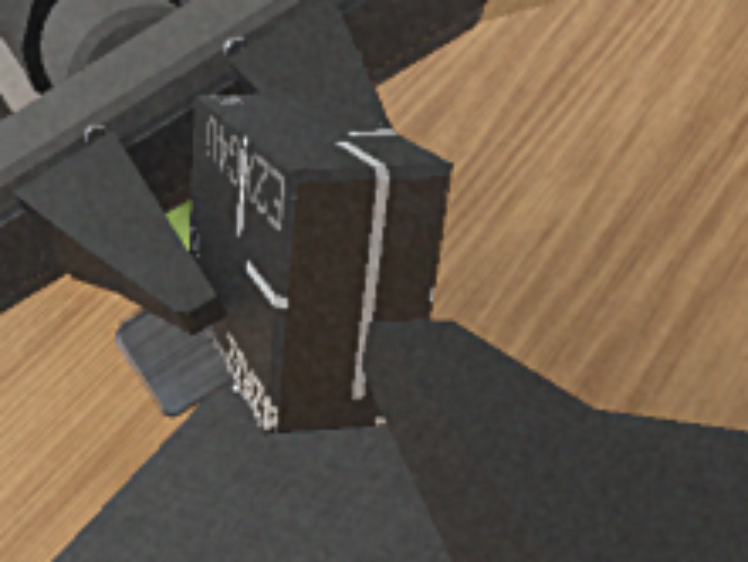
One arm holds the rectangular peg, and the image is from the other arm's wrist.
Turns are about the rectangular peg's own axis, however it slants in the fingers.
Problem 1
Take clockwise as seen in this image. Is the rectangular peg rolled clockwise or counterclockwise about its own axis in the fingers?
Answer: Clockwise
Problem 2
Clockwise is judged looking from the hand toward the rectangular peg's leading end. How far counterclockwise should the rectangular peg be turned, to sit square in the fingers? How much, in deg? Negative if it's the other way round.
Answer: -30.8
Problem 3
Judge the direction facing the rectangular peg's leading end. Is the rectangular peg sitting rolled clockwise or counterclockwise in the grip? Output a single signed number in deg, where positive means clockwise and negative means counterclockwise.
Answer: 30.8
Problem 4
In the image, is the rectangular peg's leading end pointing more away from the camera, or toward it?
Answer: Toward
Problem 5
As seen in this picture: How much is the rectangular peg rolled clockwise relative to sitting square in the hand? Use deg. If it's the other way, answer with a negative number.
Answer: 30.8
